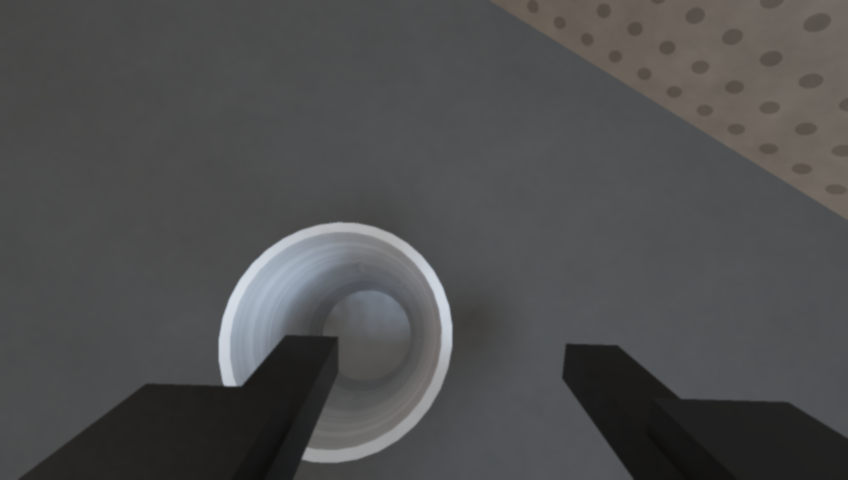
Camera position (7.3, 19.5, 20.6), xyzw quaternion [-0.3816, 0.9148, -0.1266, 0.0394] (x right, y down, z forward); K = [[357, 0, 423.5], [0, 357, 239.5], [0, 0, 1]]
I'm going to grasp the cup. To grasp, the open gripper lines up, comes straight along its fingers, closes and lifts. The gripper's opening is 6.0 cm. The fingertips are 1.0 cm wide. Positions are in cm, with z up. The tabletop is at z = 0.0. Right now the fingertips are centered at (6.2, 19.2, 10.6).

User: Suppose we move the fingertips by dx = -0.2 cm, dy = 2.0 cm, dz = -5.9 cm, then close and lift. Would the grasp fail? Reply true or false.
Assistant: true

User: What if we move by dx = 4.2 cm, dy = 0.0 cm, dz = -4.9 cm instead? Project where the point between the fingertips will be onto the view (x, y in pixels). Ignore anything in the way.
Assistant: (368, 276)

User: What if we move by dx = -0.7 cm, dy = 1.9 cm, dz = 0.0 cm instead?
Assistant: (419, 433)
